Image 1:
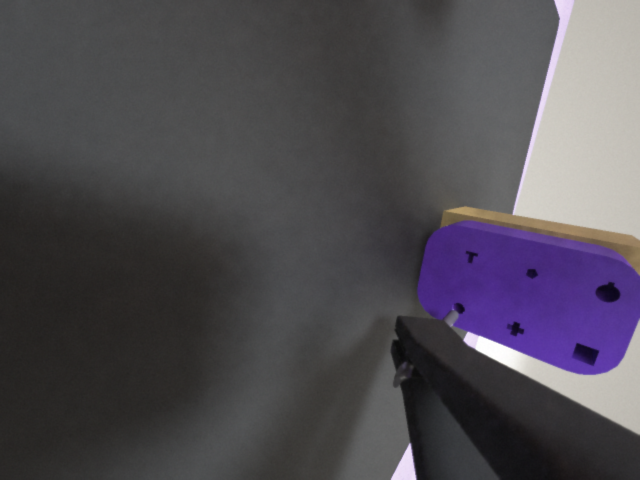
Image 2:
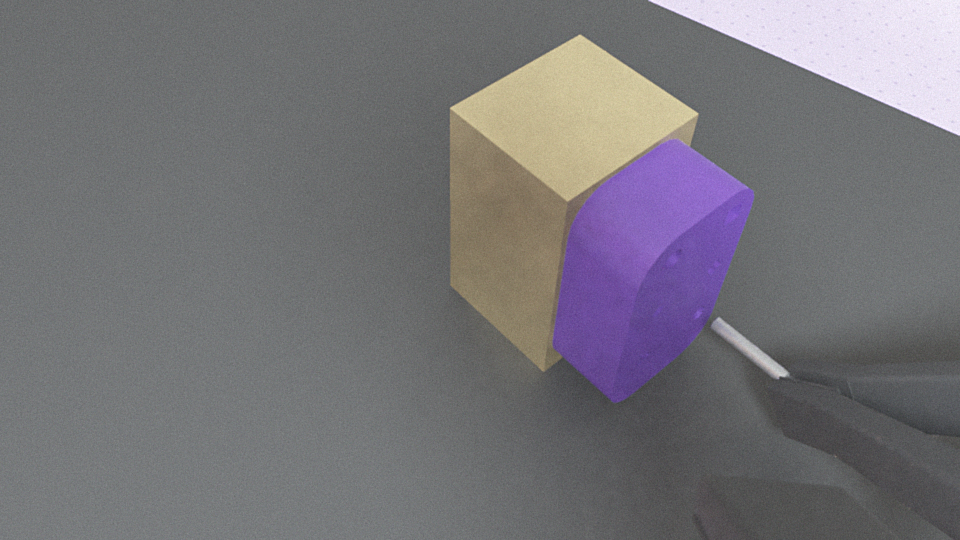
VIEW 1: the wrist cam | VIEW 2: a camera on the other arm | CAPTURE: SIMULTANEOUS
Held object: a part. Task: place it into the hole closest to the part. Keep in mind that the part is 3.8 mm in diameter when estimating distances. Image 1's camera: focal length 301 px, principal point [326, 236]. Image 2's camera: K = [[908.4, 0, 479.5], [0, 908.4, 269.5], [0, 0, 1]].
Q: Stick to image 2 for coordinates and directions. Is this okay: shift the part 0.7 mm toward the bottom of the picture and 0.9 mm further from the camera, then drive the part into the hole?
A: Not yet. That move goes the wrong way. Move the part 0.7 mm toward the bottom of the picture and 0.9 mm nearer to the camera. Then slide it straight in.
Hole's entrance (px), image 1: [458, 308]
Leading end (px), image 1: [453, 314]
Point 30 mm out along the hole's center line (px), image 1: [433, 338]
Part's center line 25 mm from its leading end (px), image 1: [432, 340]
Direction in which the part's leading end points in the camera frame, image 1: [0.61, -0.13, 0.78]
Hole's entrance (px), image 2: [698, 313]
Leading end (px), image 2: [714, 322]
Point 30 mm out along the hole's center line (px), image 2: [790, 387]
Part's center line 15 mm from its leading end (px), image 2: [759, 358]
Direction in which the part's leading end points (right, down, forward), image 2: [-0.66, -0.59, 0.46]
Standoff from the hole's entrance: 4.5 mm
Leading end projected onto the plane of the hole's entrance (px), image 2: [700, 311]
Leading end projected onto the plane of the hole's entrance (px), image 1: [457, 310]
